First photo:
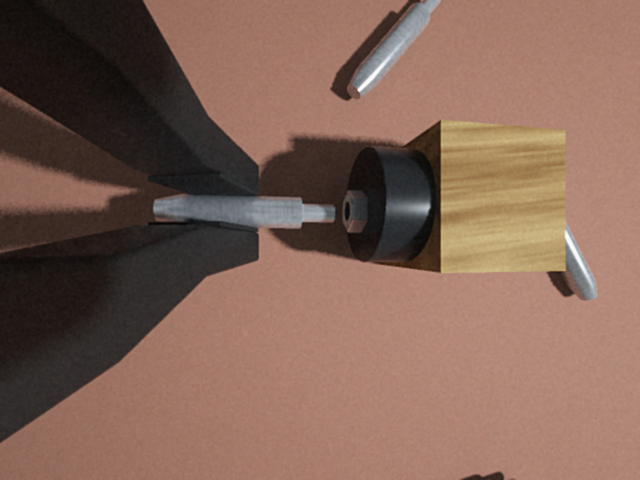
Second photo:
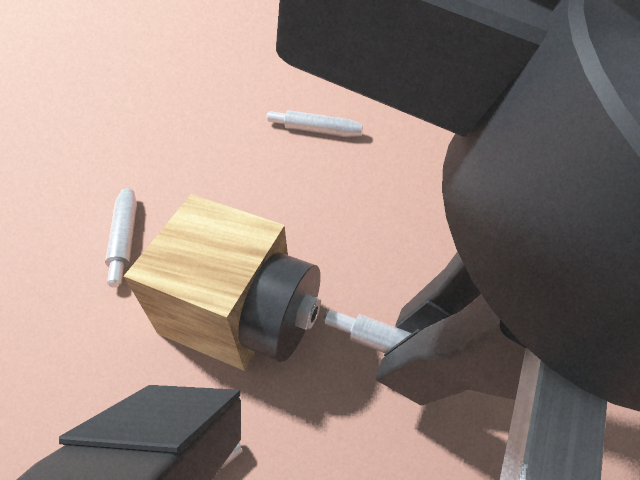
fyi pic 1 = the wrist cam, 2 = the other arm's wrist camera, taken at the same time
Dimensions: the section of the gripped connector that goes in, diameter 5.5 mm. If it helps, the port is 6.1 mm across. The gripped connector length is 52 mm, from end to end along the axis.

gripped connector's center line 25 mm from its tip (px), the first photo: x=253, y=211
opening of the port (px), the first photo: x=347, y=211
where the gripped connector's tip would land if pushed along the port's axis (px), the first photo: x=347, y=213
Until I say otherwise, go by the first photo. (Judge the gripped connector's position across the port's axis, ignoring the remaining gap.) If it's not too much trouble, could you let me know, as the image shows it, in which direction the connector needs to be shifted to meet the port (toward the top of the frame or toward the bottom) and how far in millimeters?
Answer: Toward the top of the frame, 0.8 mm
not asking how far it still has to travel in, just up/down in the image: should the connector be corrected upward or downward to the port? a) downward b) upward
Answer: b
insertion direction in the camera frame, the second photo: [-0.92, -0.30, 0.26]
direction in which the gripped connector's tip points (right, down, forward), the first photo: [0.98, 0.00, 0.17]
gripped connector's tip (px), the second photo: x=325, y=315
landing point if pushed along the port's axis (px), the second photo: x=315, y=312
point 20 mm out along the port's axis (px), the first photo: x=283, y=209
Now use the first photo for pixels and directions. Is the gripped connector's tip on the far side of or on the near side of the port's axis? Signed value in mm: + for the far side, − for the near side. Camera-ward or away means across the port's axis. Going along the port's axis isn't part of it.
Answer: -0.4
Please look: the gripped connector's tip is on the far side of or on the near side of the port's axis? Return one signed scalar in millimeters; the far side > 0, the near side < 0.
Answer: -0.4
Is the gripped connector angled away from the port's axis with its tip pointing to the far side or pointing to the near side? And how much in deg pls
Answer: 0.0°
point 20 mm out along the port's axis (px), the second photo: x=367, y=334
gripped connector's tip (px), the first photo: x=335, y=213
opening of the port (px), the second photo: x=314, y=314
